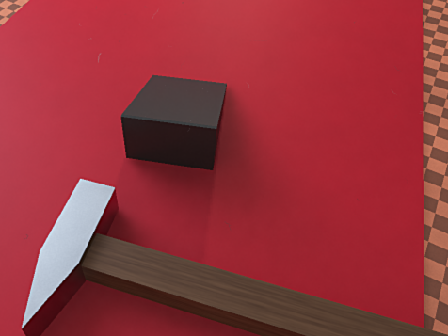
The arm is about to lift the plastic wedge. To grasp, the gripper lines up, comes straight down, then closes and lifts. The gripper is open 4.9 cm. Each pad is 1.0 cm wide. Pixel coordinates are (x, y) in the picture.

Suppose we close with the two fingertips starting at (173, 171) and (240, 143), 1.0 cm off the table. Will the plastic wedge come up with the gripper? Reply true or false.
false
